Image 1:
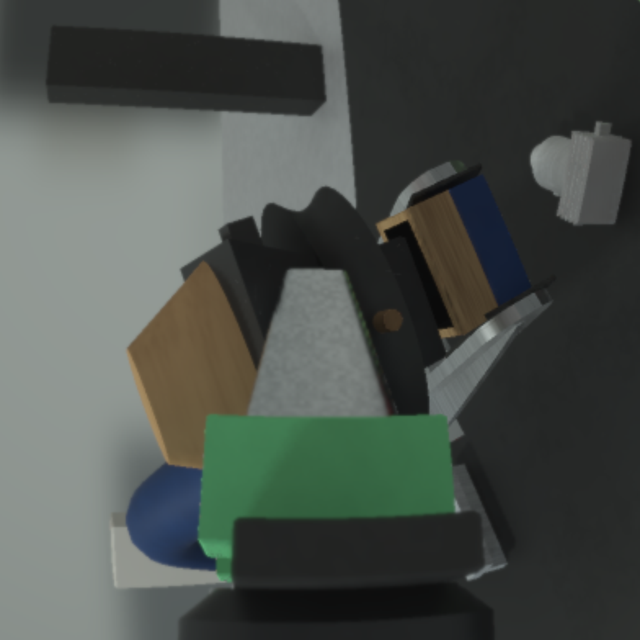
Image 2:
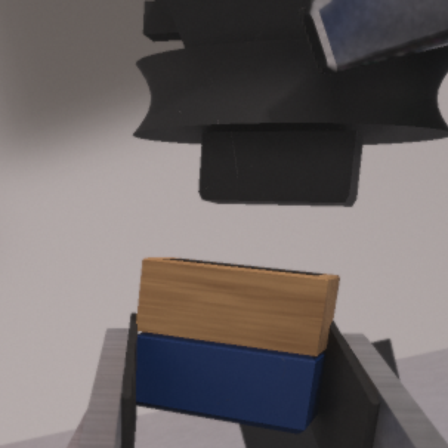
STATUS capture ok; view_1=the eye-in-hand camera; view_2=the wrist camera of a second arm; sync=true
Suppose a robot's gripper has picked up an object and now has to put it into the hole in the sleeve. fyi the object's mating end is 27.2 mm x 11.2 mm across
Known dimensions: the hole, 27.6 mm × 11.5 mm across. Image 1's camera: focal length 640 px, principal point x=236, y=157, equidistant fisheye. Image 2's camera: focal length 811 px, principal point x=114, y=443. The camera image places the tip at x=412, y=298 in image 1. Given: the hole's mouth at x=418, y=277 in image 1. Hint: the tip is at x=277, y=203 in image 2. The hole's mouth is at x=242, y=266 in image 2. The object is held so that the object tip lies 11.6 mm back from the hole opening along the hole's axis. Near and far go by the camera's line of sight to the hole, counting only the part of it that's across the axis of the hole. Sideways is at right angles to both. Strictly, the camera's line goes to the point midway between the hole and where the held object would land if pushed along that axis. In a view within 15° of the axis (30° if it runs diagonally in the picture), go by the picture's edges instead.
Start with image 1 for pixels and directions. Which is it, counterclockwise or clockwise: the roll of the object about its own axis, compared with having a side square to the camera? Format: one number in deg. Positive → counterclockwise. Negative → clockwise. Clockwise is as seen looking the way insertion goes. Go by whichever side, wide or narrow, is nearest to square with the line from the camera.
-7
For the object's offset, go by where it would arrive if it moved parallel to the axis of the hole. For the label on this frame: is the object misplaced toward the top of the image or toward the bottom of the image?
Bottom
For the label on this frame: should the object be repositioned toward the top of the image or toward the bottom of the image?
Top
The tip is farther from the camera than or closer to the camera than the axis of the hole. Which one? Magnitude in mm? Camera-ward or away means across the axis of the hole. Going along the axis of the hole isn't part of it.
closer, 11 mm
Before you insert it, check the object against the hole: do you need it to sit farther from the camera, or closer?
Farther
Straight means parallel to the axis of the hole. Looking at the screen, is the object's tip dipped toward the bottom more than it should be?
Yes
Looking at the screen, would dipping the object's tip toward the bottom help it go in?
No
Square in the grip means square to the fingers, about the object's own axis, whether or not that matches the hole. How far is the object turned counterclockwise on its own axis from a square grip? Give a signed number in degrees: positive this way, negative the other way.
-28
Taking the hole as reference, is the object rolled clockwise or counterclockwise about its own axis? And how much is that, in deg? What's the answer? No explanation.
clockwise, 1 deg
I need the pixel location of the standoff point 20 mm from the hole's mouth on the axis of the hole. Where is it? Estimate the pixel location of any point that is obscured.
x=352, y=311
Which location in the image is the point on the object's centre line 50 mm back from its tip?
x=198, y=388
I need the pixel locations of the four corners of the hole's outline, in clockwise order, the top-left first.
x=383, y=230, x=408, y=219, x=454, y=327, x=426, y=332
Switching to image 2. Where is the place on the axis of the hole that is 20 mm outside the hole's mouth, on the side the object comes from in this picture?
x=258, y=147
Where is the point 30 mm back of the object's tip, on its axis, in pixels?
x=292, y=26
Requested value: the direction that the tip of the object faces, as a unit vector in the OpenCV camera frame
[-0.04, 0.97, 0.23]
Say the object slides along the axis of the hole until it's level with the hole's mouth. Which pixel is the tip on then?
x=268, y=266
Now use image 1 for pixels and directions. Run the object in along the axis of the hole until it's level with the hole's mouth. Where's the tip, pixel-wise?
x=450, y=278
